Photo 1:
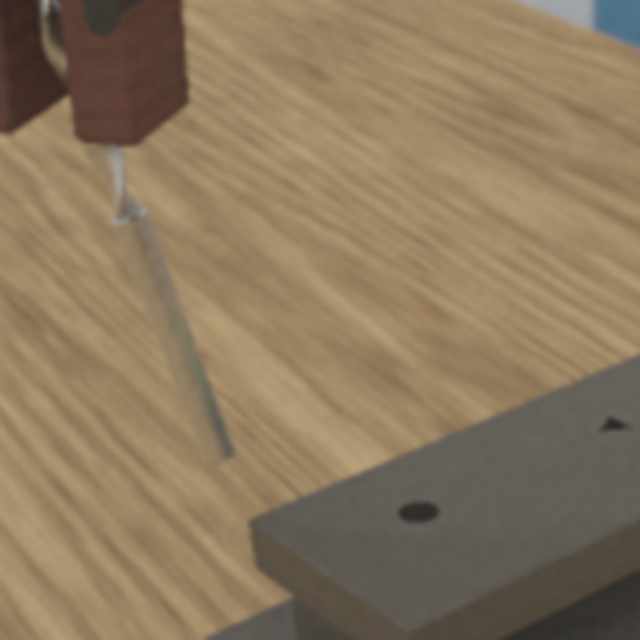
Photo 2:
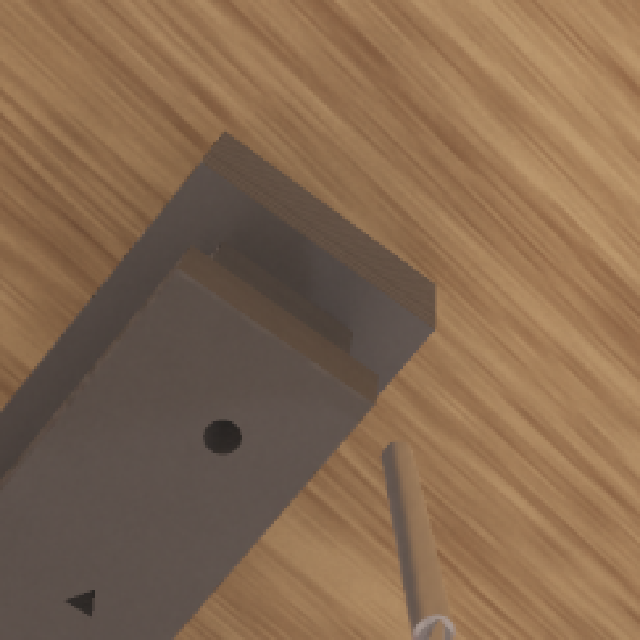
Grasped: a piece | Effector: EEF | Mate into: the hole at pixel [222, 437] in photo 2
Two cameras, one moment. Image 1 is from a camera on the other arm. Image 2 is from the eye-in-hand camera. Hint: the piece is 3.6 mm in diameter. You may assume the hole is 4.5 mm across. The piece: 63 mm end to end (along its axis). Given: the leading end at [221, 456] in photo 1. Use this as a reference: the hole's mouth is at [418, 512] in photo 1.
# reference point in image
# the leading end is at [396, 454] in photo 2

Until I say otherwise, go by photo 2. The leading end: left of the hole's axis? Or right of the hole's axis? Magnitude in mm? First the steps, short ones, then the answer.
Leading end at [396, 454], hole at [222, 437]
Gap along the axis ≈ 6.0 mm
Pushed straight in, it lands at [399, 421]
Its miss has a component of 169.4 px right
Scale that way ≈ 8.51 px/mm
Offset = 169.4 / 8.51 = 19.9 mm
So: right, 19.9 mm
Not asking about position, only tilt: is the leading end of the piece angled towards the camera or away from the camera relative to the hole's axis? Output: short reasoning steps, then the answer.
Leading end at [396, 454]
20 mm back along its center line: [420, 572]
If it were straight, that would be at [387, 598]
The difference has a component of 27.5 px towards the camera
At about 9.66 px/mm, that's 27.5 / 9.66 = 2.8 mm
Its back end leans asin(2.8 / 20) = 8° that way, so its leading end points away from the camera
So: away
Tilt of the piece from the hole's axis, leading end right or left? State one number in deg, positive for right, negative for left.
-7
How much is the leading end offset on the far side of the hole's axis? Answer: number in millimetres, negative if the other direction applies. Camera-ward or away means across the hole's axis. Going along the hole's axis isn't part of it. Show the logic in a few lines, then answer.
Photo 2: leading end at [396, 454], hole at [222, 437]
Photo 1: leading end at [221, 456], hole at [418, 512]
Let g be the gap along the axis, d the offset away from photo 2's camera, and s the offset to the right in photo 2
s ≈ 19.9 mm
In photo 2 it looks -3.2 mm out along the axis: 0.6 g + 0.79 d - 0.11 s = -3.2
In photo 1 it looks 7.4 mm out along the axis: 0.86 g + 0.45 d + 0.24 s = 7.4
Solving: g = 6.2 mm, d = -6.0 mm
So: -6.0
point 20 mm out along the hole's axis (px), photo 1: [404, 337]
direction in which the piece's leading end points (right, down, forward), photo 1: [0.22, 0.73, 0.64]
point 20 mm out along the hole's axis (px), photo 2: [175, 569]
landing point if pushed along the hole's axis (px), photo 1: [228, 505]
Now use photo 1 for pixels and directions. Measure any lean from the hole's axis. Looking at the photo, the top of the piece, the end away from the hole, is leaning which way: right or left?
left
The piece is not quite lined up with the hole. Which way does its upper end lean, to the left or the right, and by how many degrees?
To the left, 11°
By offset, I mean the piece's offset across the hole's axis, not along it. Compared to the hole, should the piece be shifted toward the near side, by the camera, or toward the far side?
Toward the near side, 5.6 mm.
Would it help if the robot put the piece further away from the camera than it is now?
No
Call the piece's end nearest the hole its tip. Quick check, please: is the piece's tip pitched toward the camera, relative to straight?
No
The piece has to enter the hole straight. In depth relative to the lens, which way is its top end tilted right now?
Toward the lens
